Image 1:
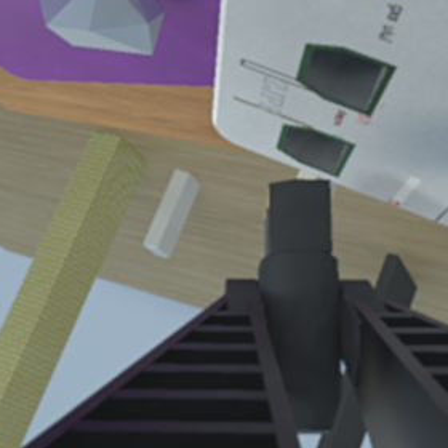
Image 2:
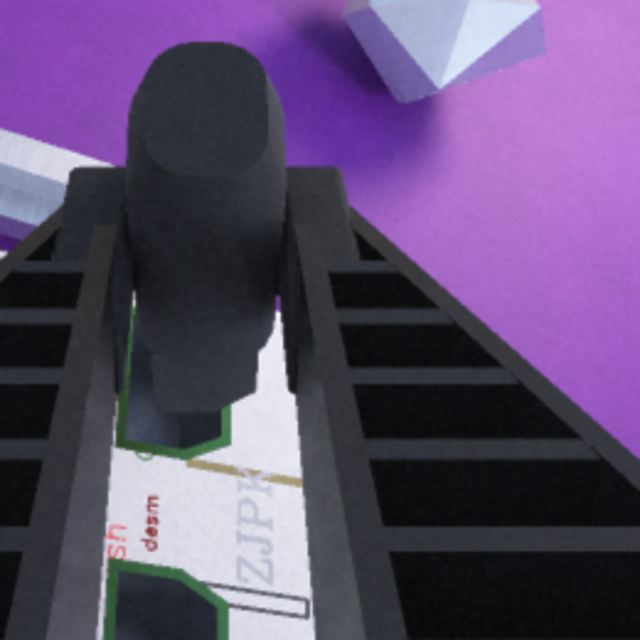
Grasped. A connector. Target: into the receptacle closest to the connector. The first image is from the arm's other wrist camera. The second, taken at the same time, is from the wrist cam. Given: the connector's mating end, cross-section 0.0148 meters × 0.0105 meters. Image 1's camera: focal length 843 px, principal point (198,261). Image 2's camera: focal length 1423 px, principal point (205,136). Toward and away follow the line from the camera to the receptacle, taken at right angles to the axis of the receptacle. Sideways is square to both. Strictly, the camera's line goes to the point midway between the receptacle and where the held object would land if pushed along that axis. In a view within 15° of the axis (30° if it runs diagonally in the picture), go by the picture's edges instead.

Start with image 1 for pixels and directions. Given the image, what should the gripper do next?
Swing the connector's back end 21° left, pivoting on its tip. Then slide it straight in.
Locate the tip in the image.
(295,192)
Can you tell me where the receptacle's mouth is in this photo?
(312,149)
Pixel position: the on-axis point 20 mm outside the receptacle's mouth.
(274,247)
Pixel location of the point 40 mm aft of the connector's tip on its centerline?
(299,417)
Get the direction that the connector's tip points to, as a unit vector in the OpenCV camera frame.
[0.01, -0.97, 0.25]
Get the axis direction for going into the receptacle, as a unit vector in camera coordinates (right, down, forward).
[0.38, -0.90, 0.22]
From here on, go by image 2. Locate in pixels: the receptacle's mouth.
(175,384)
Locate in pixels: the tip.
(205,348)
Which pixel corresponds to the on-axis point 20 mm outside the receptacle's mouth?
(245,300)
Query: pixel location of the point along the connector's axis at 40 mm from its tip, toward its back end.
(205,125)
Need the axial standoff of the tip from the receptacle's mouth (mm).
9.0 mm
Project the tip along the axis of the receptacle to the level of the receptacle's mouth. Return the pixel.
(176,384)
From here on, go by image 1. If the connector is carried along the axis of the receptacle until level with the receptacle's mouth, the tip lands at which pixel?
(312,149)
